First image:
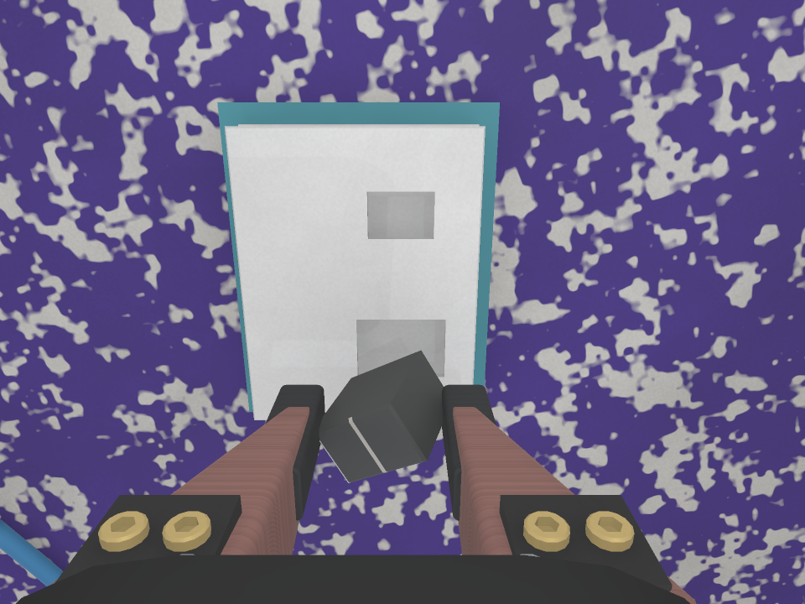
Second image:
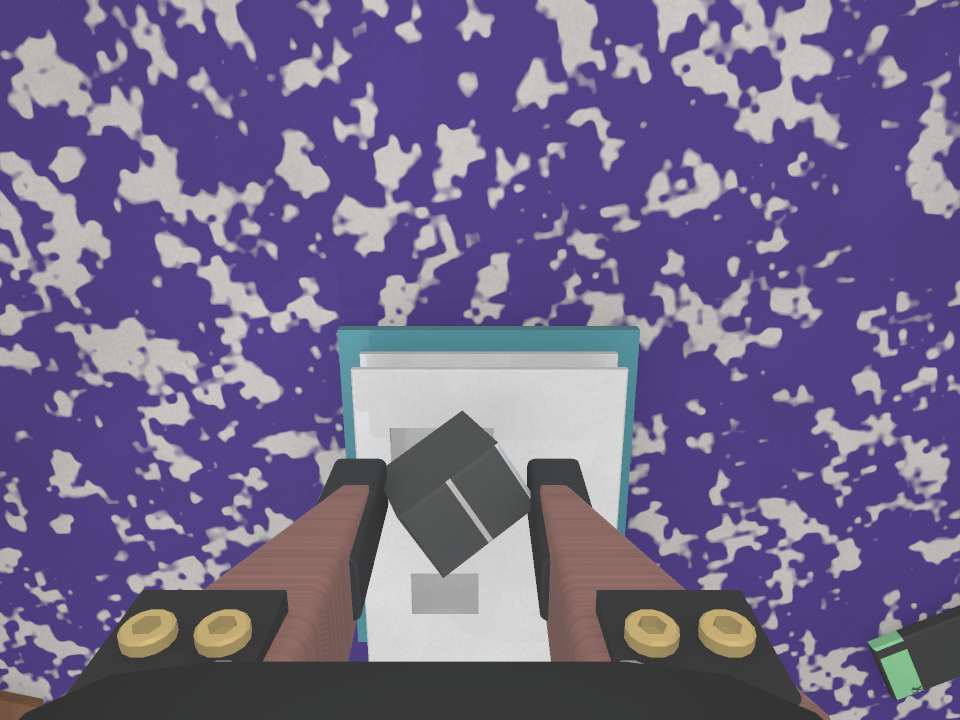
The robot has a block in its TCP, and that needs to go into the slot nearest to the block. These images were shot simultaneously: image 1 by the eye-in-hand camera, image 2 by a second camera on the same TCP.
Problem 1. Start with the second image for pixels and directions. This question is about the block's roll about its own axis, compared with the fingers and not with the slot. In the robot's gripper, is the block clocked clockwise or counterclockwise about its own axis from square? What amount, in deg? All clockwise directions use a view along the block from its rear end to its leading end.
counterclockwise, 32°
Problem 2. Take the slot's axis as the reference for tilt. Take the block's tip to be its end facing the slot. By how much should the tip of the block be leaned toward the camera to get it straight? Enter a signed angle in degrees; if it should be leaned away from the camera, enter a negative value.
9°
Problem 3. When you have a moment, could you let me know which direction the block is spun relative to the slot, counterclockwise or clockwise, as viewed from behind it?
Counterclockwise
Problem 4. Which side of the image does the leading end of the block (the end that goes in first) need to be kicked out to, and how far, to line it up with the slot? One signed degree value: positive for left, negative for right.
-17°
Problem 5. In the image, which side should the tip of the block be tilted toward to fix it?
Right
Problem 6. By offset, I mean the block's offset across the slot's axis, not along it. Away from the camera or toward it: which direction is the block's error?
Toward the camera.
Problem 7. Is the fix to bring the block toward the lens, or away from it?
Away from the lens, 4.8 mm.
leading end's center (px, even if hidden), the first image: (401, 387)
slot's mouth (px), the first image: (401, 348)
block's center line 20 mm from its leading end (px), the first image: (372, 437)
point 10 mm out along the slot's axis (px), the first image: (400, 365)
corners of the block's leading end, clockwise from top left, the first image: (355, 377), (421, 351), (449, 398), (383, 420)
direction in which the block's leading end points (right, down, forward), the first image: [0.31, -0.41, 0.85]
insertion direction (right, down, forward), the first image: [0.00, -0.34, 0.94]
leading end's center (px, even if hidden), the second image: (438, 467)
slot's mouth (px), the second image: (442, 461)
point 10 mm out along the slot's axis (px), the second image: (439, 482)
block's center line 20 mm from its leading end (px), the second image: (465, 504)
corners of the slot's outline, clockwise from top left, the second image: (389, 427), (493, 427), (493, 494), (392, 494)
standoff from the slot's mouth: 1.27 cm
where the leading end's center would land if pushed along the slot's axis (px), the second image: (441, 442)
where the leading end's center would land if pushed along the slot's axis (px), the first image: (401, 365)
